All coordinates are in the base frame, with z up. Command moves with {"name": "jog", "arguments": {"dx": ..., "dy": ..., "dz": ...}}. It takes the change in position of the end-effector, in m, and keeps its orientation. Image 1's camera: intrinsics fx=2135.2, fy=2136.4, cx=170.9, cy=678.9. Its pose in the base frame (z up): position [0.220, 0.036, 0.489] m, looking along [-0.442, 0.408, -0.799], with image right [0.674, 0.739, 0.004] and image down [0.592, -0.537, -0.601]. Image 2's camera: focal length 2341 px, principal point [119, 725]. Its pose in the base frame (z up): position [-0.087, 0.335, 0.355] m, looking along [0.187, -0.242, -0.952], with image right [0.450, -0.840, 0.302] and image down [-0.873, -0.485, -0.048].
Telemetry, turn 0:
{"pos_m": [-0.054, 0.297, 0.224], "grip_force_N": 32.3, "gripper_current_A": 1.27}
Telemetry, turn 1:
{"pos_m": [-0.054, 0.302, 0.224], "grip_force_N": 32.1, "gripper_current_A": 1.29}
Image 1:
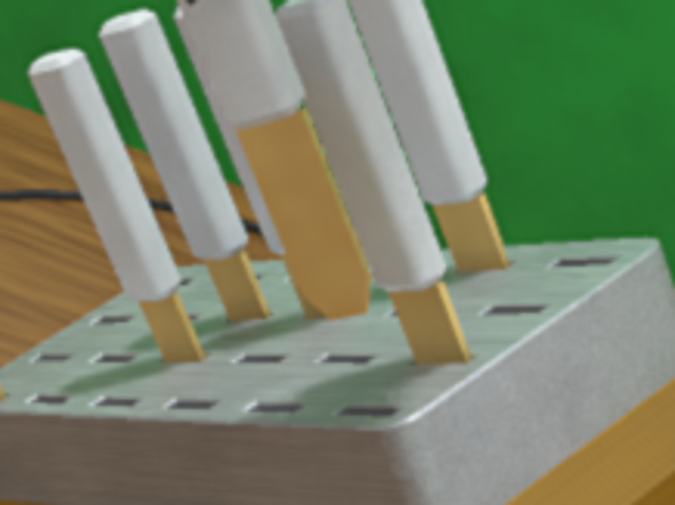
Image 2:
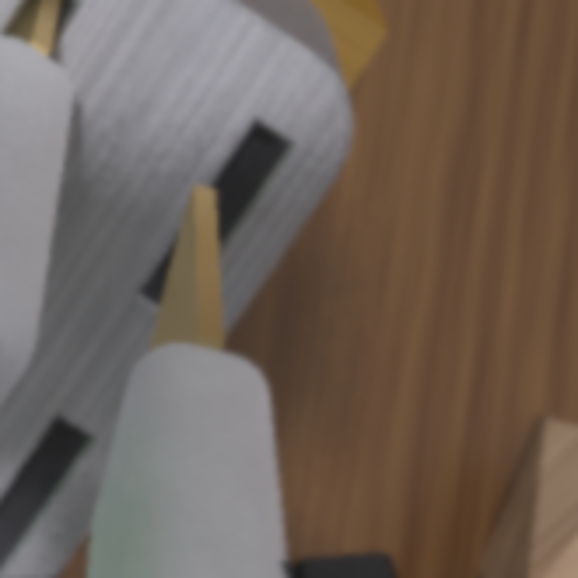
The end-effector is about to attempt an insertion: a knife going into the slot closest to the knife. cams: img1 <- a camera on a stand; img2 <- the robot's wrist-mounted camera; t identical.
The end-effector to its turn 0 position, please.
{"name": "jog", "arguments": {"dx": 0.000, "dy": -0.005, "dz": 0.000}}
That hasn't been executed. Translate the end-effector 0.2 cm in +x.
{"name": "jog", "arguments": {"dx": 0.002, "dy": 0.000, "dz": 0.000}}
